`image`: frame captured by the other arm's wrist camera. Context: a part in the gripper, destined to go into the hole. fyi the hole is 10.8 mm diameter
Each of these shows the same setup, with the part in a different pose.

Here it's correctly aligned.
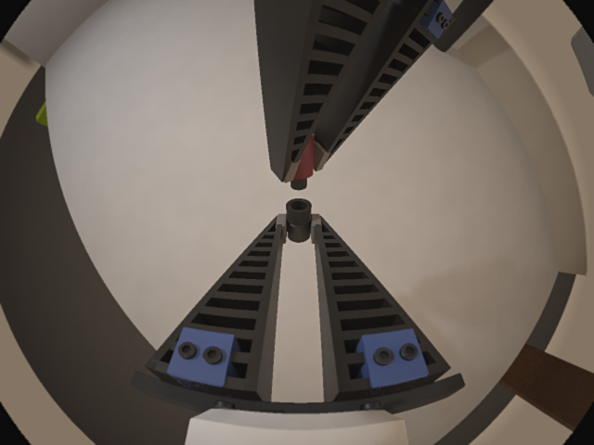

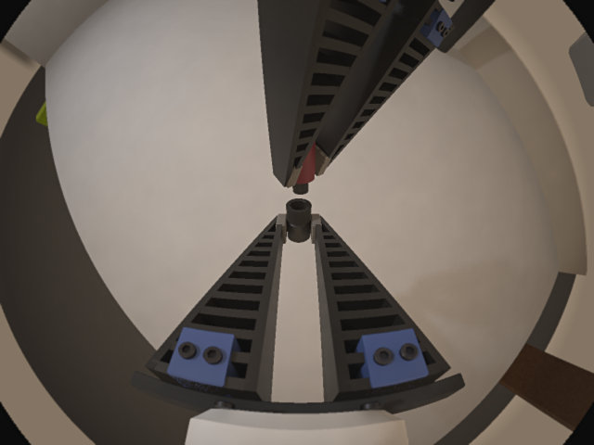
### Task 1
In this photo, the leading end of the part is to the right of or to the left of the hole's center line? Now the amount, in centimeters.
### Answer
right, 0.11 cm
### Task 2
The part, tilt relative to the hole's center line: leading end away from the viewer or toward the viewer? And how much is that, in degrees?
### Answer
toward, 2°
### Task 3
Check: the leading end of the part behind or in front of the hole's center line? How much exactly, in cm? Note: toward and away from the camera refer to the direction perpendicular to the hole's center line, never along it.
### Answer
behind, 0.11 cm
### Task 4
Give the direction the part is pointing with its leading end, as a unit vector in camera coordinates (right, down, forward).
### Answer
[0.02, 0.81, 0.58]

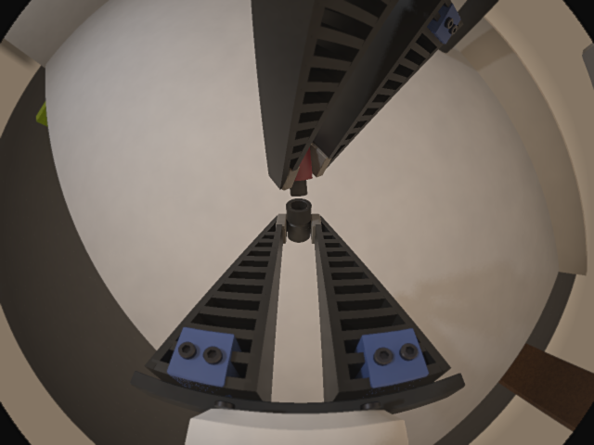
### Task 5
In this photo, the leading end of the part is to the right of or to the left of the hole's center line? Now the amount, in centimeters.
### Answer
right, 0.02 cm
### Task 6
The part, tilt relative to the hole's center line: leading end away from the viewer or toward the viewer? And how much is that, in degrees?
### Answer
toward, 21°
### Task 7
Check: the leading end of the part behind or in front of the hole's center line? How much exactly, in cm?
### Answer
in front, 0.88 cm
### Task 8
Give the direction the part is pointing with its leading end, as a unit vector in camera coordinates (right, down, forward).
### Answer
[0.09, 0.95, 0.28]

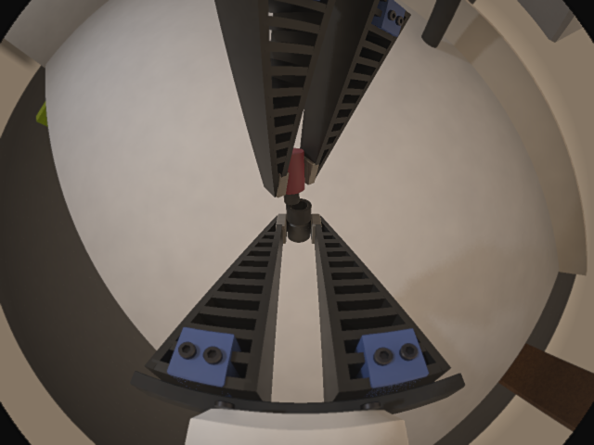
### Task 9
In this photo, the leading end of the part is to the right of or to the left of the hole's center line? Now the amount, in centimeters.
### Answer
left, 0.43 cm
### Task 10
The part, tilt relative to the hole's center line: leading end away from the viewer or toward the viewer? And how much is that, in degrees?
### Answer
toward, 5°
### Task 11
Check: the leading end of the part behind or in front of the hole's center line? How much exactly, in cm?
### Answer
behind, 0.02 cm
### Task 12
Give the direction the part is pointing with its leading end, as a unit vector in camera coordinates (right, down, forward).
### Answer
[0.04, 0.84, 0.54]

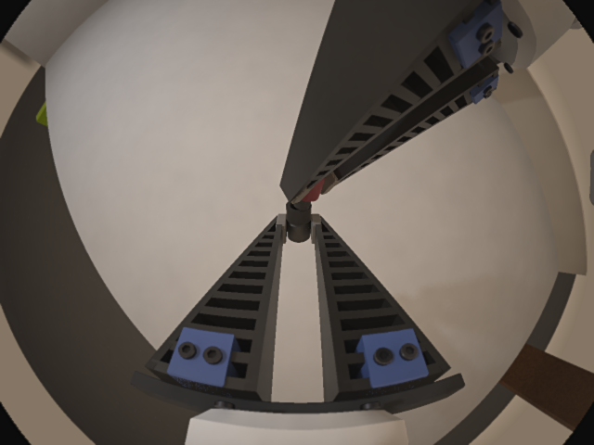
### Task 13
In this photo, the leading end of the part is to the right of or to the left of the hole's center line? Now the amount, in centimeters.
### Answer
right, 0.16 cm
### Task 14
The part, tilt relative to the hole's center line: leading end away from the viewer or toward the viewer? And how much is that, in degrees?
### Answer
away, 2°
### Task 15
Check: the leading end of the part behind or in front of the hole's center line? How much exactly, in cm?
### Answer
in front, 0.56 cm
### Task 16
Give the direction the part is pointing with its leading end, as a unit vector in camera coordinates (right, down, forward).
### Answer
[-0.22, 0.74, 0.63]

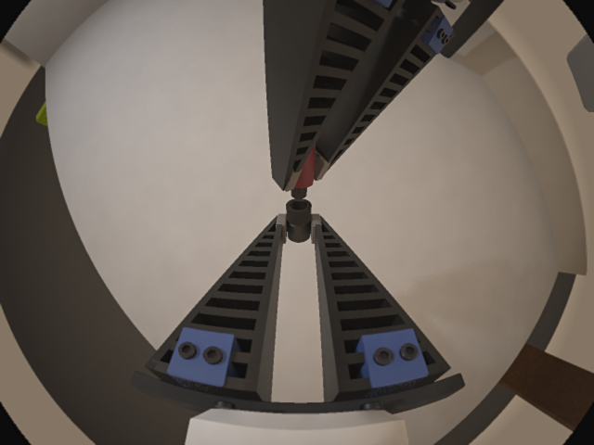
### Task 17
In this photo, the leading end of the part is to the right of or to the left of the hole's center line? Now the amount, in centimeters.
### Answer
0.00 cm
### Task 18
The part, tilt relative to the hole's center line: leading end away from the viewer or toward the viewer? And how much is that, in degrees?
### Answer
toward, 2°
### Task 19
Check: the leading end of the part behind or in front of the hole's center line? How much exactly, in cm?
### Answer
in front, 0.01 cm
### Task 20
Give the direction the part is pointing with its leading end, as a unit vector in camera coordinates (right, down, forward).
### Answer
[-0.02, 0.81, 0.58]

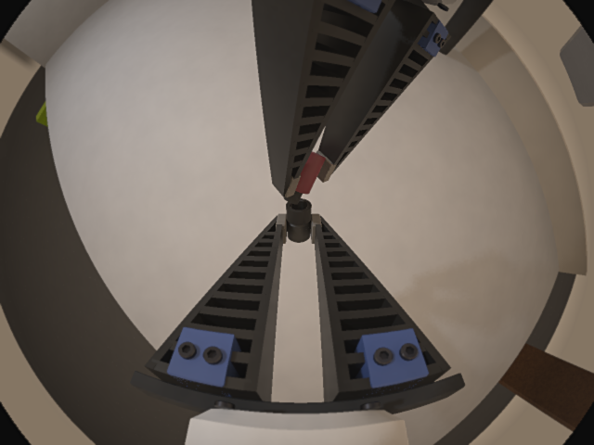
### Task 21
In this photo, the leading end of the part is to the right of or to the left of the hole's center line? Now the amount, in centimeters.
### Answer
left, 0.49 cm
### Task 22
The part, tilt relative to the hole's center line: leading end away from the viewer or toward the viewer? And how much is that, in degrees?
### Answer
toward, 14°
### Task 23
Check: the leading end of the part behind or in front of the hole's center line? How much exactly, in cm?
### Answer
in front, 0.23 cm
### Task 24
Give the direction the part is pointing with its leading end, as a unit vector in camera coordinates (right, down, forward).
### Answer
[-0.40, 0.84, 0.37]

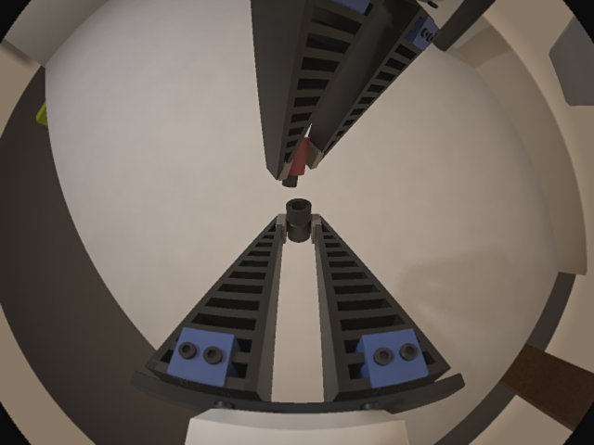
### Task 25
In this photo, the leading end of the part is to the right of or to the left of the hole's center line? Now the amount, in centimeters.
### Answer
left, 0.59 cm
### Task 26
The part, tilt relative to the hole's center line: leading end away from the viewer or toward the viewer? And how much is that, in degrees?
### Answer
toward, 12°
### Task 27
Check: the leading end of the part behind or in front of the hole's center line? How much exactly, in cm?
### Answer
behind, 0.92 cm
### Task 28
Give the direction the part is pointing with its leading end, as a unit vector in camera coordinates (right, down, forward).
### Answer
[-0.14, 0.89, 0.43]
